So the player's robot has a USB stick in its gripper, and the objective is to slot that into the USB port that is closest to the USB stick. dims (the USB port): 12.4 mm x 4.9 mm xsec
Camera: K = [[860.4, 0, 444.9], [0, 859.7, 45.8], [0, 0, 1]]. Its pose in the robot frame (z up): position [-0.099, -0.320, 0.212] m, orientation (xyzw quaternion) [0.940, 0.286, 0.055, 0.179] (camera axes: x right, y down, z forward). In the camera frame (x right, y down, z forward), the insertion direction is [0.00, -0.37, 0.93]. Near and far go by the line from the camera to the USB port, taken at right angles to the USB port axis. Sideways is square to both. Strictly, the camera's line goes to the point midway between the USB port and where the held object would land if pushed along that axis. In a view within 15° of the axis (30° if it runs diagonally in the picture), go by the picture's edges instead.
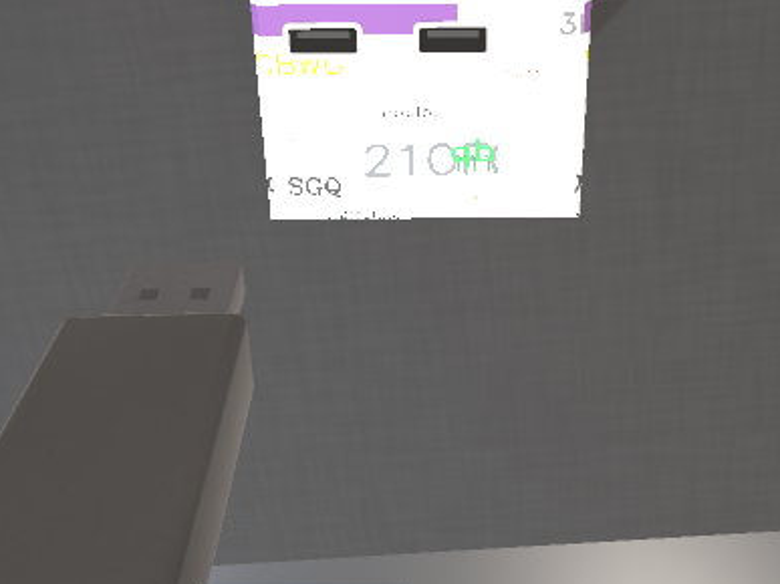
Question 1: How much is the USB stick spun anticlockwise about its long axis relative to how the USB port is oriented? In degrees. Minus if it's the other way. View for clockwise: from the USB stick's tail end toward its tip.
0
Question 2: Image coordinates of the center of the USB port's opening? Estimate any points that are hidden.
(323, 41)
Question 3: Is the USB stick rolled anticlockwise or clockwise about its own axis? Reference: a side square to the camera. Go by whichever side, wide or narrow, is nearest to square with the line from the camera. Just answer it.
Anticlockwise
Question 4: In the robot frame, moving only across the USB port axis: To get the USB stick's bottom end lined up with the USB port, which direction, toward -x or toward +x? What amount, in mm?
+x, 4.0 mm
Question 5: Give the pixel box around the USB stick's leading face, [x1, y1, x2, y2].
[132, 259, 245, 295]
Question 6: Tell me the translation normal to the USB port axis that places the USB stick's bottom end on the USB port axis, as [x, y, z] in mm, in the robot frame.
[4.0, 4.9, 0.0]
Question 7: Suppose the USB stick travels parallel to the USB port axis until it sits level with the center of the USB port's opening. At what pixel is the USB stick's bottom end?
(291, 50)
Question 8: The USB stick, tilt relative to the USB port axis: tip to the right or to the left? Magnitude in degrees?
Left, 2°
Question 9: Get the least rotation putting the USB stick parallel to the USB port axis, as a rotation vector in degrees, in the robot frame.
[1, -2, 0]
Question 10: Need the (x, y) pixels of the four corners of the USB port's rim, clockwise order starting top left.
(288, 28), (356, 28), (357, 53), (290, 53)
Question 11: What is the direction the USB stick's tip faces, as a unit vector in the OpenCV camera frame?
[-0.04, -0.37, 0.93]
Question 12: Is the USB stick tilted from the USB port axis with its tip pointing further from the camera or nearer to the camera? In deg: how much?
Further, 1°
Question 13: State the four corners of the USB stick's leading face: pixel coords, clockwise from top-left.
(132, 262), (242, 259), (245, 293), (138, 295)
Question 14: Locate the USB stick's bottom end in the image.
(189, 278)
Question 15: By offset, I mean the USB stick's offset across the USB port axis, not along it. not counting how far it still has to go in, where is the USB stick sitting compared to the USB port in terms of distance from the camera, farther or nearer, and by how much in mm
farther, 4.1 mm
